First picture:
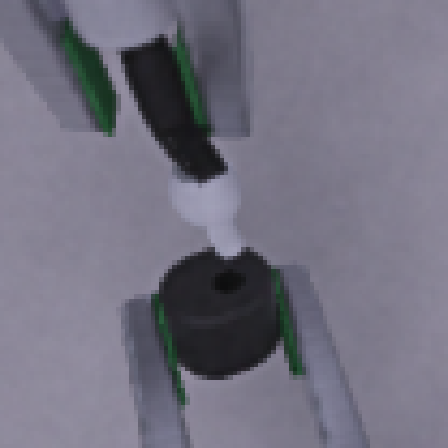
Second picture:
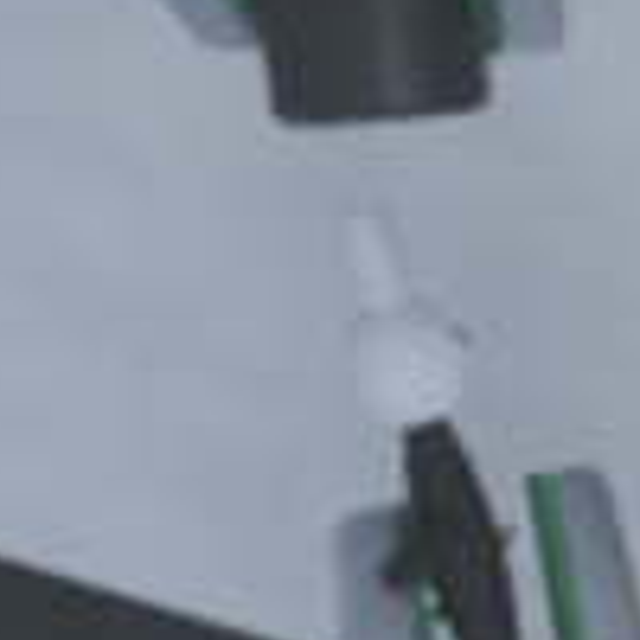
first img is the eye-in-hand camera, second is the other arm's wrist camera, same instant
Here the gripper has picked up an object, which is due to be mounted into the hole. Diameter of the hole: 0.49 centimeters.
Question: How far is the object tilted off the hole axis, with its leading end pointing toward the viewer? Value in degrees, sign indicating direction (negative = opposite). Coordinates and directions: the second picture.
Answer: -3
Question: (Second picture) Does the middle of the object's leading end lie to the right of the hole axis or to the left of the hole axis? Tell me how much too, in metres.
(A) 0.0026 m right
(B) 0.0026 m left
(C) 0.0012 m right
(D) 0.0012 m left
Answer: D
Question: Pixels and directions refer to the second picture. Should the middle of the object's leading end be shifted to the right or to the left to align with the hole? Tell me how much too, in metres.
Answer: Right, 0.0012 m
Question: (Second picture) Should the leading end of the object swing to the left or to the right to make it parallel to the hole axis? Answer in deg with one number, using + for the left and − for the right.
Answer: -9
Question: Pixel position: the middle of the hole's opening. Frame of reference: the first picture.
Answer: (227, 280)
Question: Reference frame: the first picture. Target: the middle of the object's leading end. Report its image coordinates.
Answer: (229, 246)
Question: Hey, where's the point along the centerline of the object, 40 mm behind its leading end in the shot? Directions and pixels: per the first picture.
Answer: (142, 44)
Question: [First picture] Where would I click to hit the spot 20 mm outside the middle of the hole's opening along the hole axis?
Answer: (212, 193)
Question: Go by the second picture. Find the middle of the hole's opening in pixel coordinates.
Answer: (362, 121)
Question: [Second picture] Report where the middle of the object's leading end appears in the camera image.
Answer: (361, 215)
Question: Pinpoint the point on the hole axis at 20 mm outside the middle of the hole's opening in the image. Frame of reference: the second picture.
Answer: (394, 350)
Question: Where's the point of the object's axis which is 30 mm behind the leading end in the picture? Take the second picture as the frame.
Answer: (458, 537)
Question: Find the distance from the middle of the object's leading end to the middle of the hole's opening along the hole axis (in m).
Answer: 0.0079 m
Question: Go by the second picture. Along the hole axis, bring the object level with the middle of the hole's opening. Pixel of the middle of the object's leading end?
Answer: (348, 122)
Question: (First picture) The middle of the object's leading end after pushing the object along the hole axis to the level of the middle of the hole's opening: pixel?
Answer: (235, 278)
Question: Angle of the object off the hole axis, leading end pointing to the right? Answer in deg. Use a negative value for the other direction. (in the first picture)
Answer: 9
